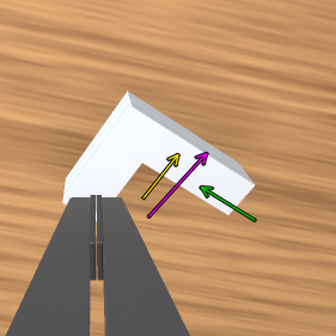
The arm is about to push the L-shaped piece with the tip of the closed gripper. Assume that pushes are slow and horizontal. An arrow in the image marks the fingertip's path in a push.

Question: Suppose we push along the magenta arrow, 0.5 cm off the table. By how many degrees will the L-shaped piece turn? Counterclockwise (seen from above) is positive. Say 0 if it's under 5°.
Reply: 29
